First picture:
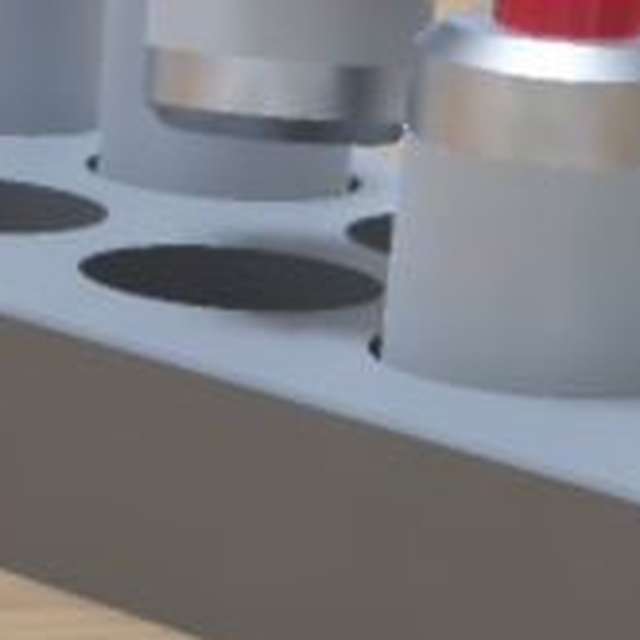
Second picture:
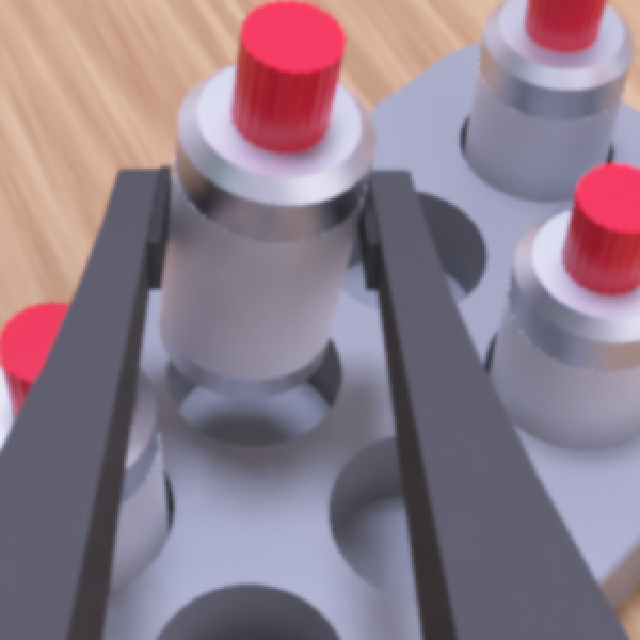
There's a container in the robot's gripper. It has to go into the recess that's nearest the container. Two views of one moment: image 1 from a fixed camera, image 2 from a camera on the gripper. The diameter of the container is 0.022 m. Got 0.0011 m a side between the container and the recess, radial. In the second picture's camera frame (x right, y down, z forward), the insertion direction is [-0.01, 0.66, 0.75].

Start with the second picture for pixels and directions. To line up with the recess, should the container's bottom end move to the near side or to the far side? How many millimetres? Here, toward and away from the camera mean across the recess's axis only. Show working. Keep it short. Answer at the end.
The second picture: bottom at x=242, y=336, recess at x=254, y=371
The first picture: bottom at x=280, y=134, recess at x=231, y=277
Let g be the gap along the axis, d the offset away from the second picture's camera, and s the offset to the right in the second picture
s ≈ -1.5 mm
In the second picture it looks 4.5 mm out along the axis: 0.57 g + 0.82 d + 0.01 s = 4.5
In the first picture it looks 11.2 mm out along the axis: 0.98 g - 0.01 d + 0.2 s = 11.2
Solving: g = 11.7 mm, d = -2.6 mm
Answer: far side, 2.6 mm
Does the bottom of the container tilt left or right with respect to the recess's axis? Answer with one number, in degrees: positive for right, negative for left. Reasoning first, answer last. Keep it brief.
Bottom at x=242, y=336
50 mm back along its center line: x=289, y=56
If it were straight, that would be at x=238, y=52
The difference has a component of 51.2 px right
At about 9.57 px/mm, that's 51.2 / 9.57 = 5.4 mm
Its top leans asin(5.4 / 50) = 6° that way, so its bottom points left
Answer: -6
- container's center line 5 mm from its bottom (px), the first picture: x=286, y=68
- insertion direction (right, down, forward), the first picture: [-0.07, 0.93, 0.37]
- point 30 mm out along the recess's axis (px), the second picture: x=253, y=229
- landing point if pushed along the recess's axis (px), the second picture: x=243, y=387
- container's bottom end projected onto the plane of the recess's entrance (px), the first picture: x=266, y=283
